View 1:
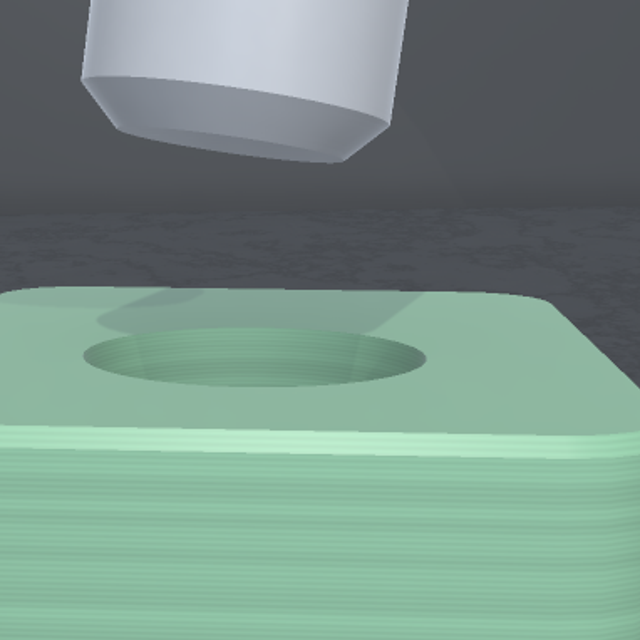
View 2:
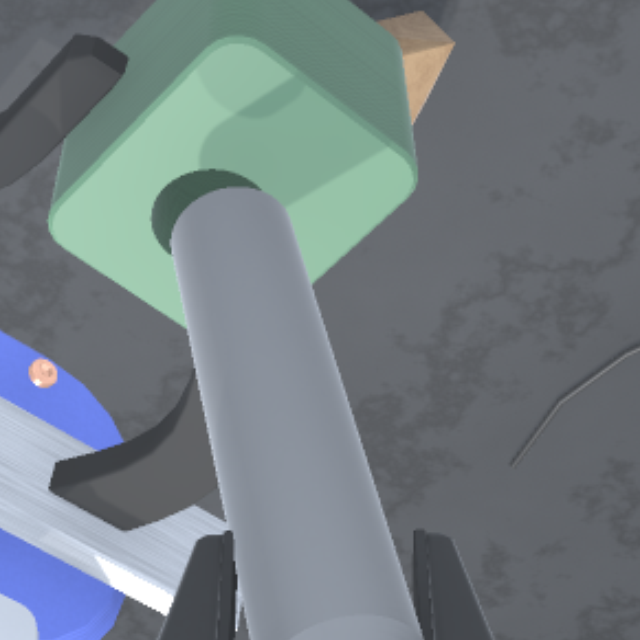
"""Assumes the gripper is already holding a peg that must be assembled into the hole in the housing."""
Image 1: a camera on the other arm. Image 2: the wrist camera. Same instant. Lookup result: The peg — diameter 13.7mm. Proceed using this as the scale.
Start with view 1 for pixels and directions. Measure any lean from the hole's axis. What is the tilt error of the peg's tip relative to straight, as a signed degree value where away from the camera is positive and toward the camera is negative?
-6.4°
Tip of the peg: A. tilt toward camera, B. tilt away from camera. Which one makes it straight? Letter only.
B
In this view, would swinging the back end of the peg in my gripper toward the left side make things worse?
No
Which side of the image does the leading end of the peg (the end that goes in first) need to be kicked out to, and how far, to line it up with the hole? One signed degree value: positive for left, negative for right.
-7.5°
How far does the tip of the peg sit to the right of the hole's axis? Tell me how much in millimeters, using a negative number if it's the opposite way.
-1
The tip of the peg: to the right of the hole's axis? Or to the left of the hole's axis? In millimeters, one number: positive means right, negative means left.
-1
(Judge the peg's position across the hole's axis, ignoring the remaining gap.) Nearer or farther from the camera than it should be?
farther
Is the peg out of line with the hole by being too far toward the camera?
No
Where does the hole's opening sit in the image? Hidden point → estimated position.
(254, 354)
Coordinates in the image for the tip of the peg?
(230, 145)
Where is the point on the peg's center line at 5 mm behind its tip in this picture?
(246, 30)
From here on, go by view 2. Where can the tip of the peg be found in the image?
(229, 229)
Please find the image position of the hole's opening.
(212, 220)
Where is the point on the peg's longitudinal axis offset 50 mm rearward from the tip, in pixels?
(314, 555)
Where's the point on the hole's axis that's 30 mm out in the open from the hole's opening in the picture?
(203, 388)
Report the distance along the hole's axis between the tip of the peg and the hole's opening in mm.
8 mm
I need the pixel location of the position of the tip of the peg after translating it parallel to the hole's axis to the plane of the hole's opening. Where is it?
(231, 187)
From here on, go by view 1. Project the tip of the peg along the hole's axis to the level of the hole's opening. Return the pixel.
(229, 334)
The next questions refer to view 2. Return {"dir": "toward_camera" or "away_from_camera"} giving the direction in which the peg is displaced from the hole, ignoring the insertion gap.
{"dir": "toward_camera"}
